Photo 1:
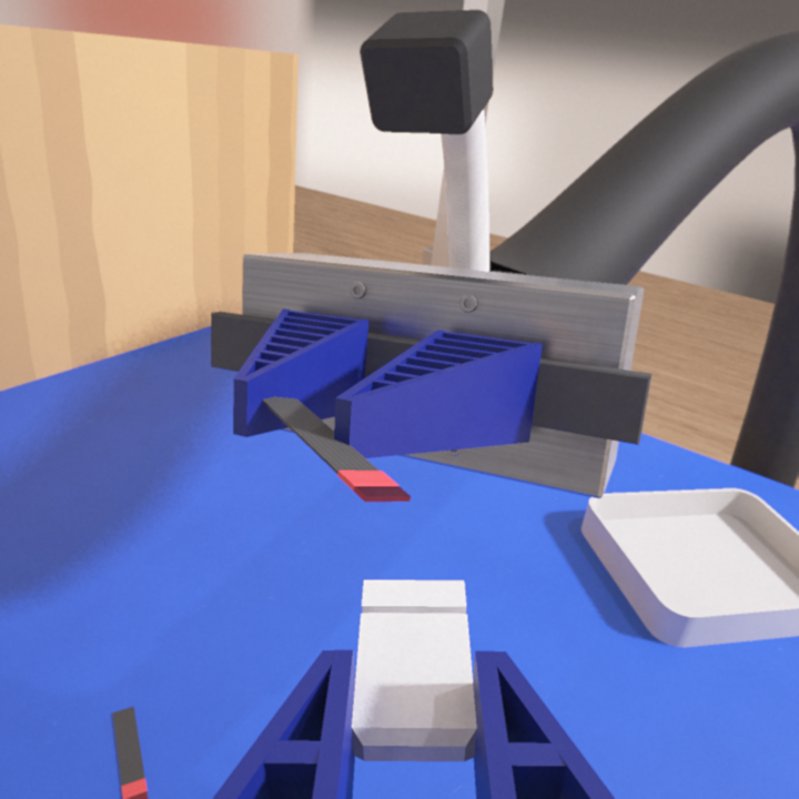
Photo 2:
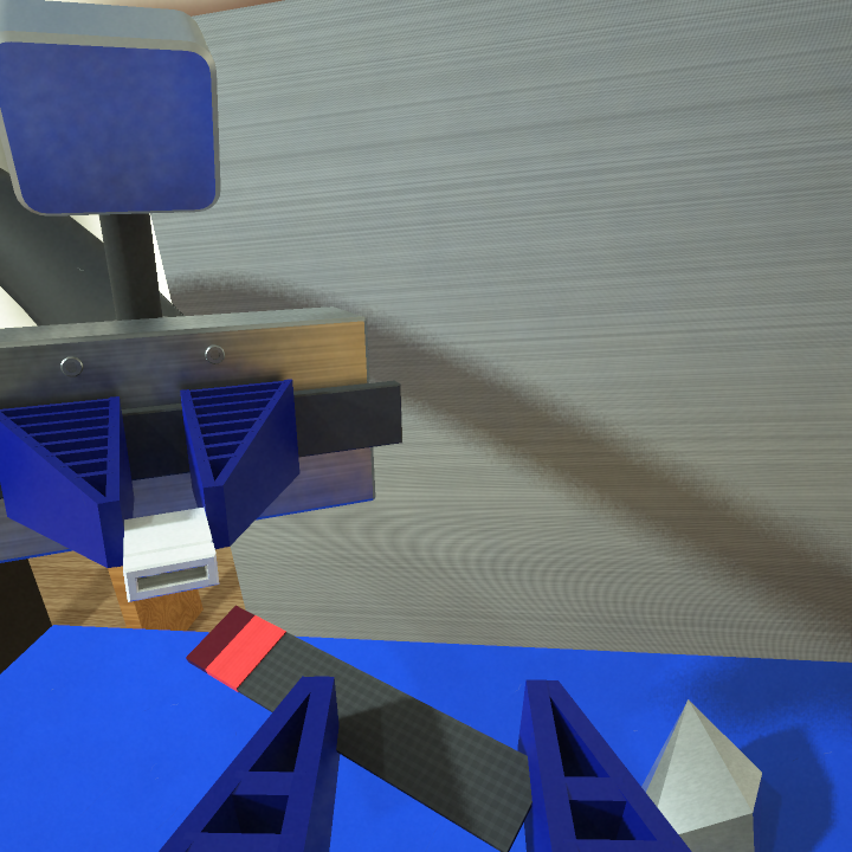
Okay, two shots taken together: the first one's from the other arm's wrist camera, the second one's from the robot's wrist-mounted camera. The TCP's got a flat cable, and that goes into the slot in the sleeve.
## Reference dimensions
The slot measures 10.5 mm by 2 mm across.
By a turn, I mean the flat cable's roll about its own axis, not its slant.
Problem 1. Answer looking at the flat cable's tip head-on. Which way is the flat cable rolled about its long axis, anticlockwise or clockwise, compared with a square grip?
Clockwise
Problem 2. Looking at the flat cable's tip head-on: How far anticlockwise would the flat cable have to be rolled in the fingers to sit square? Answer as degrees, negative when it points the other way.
19
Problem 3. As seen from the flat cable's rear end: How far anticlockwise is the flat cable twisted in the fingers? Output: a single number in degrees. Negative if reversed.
19
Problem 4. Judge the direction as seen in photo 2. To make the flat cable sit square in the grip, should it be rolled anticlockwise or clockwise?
Clockwise
